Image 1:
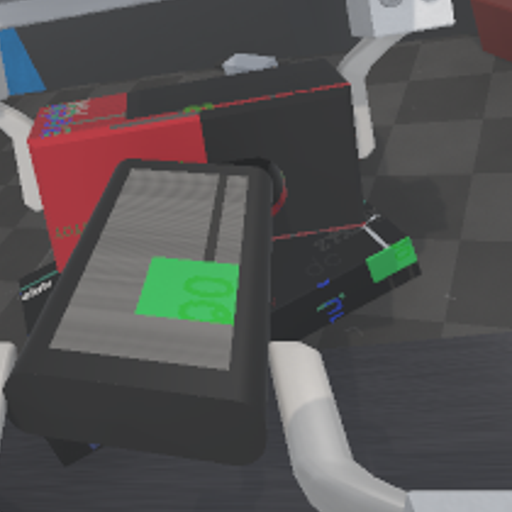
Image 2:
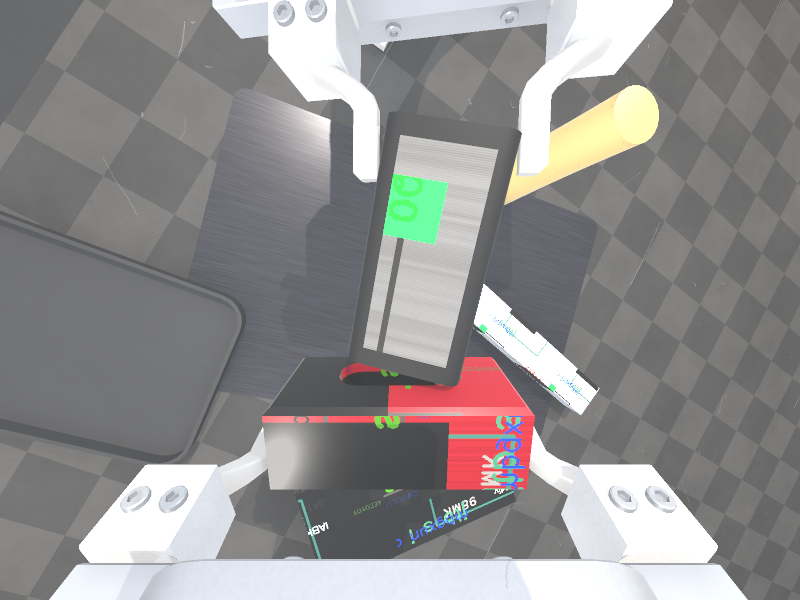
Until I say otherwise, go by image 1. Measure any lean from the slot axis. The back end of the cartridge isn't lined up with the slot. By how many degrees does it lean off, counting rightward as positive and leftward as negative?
-11°

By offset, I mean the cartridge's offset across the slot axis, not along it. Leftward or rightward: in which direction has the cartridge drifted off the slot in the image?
Leftward

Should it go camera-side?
No.

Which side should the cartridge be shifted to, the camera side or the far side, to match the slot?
The far side, 6.4 mm.

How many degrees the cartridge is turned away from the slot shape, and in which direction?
10° clockwise
